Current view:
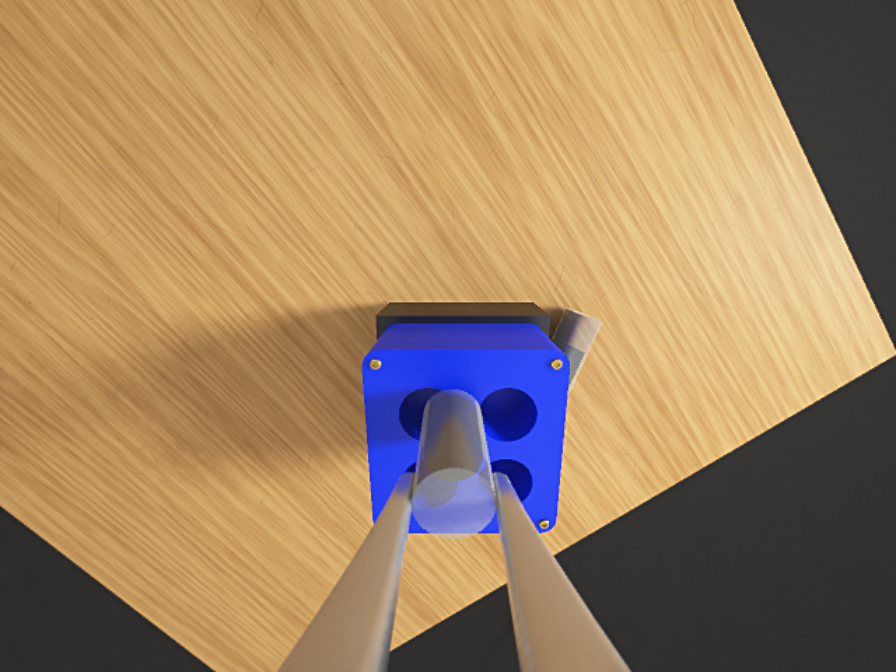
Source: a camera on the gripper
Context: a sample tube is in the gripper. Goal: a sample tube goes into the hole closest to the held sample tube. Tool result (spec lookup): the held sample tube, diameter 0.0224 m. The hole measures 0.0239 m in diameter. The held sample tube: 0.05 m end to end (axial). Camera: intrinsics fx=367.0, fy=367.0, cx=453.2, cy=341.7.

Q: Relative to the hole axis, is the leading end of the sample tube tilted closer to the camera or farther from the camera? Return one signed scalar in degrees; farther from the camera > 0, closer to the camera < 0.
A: -1.3
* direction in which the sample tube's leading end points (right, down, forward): [-0.01, -0.29, 0.96]
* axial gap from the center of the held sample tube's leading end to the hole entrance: 3.1 mm
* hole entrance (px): (428, 415)
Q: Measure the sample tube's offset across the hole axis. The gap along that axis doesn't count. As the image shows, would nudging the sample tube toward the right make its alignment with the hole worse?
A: Yes
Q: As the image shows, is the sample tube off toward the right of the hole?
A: Yes
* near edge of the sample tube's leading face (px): (454, 390)
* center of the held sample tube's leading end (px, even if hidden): (452, 414)
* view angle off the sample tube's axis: 28.0°
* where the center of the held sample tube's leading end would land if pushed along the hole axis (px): (452, 410)
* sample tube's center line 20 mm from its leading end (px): (452, 442)
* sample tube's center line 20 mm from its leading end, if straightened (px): (452, 441)
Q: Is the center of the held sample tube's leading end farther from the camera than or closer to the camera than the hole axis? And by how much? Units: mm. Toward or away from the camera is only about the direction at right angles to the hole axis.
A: 2.9 mm closer
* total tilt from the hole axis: 1.5°
